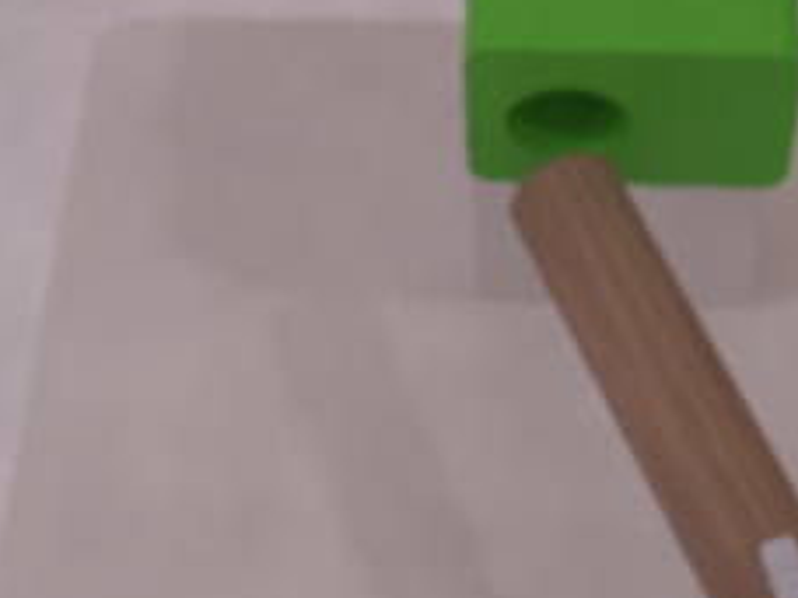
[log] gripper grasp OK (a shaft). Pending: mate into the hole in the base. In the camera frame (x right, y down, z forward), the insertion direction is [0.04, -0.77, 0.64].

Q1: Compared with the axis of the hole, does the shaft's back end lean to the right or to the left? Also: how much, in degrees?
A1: 25.6 degrees right
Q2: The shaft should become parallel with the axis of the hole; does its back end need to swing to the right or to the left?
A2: left
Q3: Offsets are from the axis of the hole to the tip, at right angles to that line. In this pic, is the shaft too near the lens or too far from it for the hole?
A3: Too far
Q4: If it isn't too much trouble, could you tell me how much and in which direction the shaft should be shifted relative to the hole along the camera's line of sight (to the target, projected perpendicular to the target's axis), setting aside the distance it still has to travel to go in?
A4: 13 mm toward the camera
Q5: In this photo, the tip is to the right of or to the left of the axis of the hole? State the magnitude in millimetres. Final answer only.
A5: 2 mm left
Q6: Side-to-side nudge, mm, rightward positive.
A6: 2 mm
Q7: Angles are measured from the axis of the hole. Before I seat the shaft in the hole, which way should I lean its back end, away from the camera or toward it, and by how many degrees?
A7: Away from the camera, by 1.9 degrees.
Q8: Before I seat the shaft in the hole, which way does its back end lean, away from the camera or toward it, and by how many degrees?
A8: Toward the camera, by 1.9 degrees.
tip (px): (557, 184)
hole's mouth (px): (567, 124)
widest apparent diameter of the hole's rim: 125 px
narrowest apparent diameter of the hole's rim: 68 px
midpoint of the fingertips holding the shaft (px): (758, 555)
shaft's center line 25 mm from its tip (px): (604, 270)
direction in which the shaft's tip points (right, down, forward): [-0.40, -0.68, 0.61]
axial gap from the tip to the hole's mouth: 8 mm
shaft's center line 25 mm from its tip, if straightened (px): (555, 280)
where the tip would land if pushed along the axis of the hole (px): (558, 154)
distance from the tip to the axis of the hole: 13 mm
